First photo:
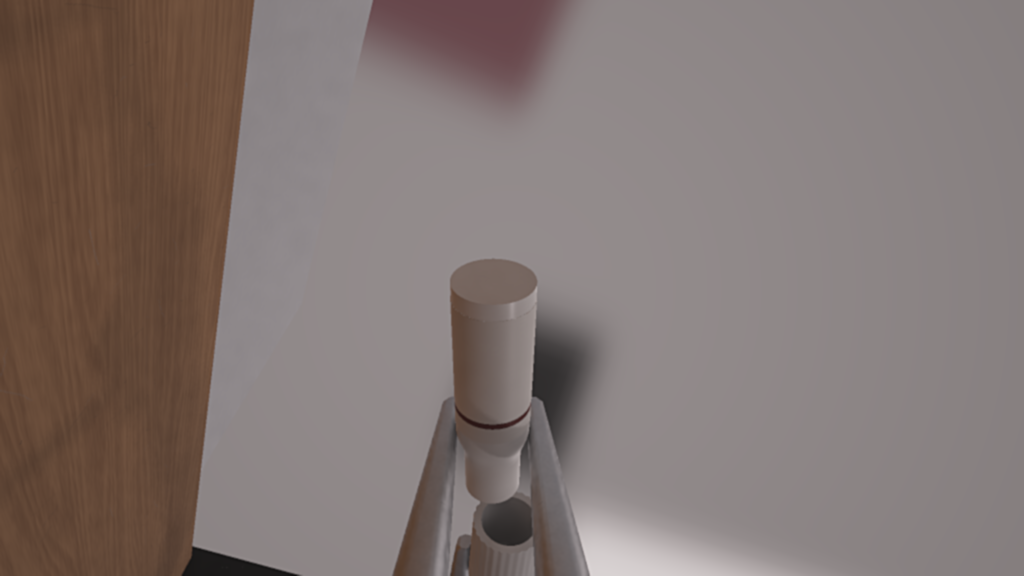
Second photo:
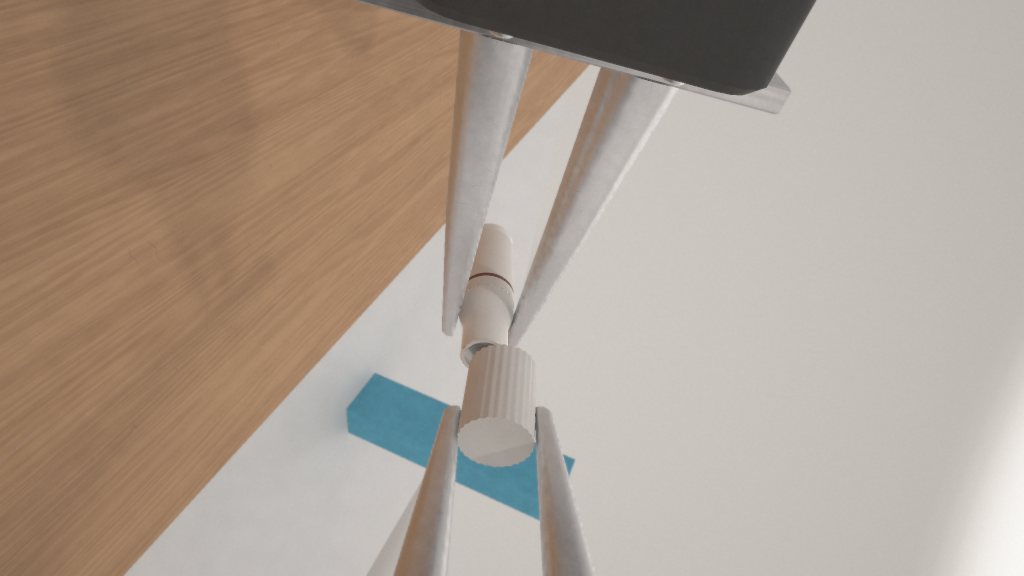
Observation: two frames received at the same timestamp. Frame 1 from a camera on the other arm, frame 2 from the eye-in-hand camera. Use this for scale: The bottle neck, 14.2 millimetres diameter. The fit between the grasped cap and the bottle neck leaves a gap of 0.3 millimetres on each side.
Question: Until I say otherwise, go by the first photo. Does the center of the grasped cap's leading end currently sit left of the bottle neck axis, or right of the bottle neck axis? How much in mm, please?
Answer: 4.6 mm right
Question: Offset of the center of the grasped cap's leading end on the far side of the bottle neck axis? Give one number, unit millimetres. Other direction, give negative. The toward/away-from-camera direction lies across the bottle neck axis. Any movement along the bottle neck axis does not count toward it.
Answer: -5.1
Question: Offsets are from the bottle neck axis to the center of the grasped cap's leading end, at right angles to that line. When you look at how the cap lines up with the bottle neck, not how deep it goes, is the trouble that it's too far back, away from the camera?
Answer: No
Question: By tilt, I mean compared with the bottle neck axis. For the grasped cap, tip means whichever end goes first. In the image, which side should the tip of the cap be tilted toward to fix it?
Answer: Left
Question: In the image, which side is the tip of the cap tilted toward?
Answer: Right
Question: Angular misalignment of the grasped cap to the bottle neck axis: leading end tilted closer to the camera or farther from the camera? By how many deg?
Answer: 1° closer
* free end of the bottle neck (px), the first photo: (492, 481)
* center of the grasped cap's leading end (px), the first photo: (508, 520)
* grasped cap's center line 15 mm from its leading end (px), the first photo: (504, 552)
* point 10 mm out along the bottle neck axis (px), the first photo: (492, 505)
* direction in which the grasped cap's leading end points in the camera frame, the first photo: [0.09, -0.83, -0.55]
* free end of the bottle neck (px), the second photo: (484, 356)
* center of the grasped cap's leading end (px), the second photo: (502, 369)
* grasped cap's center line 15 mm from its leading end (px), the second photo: (498, 410)
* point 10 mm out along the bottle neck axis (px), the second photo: (483, 381)
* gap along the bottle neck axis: 9.1 mm
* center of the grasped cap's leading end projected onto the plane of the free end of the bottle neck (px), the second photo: (503, 347)
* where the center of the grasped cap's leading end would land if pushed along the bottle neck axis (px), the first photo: (509, 498)
